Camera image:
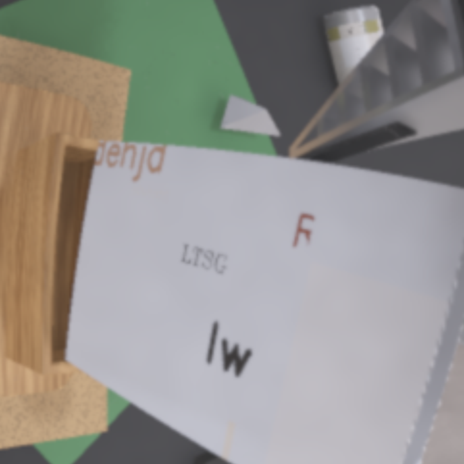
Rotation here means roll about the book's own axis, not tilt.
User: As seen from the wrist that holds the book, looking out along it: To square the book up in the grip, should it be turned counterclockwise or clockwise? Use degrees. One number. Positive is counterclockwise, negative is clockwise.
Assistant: -2.1

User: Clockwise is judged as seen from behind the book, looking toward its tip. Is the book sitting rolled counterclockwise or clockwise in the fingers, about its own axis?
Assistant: counterclockwise

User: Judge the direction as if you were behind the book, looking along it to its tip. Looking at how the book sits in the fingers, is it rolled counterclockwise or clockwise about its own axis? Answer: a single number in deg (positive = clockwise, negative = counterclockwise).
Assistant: -2.1
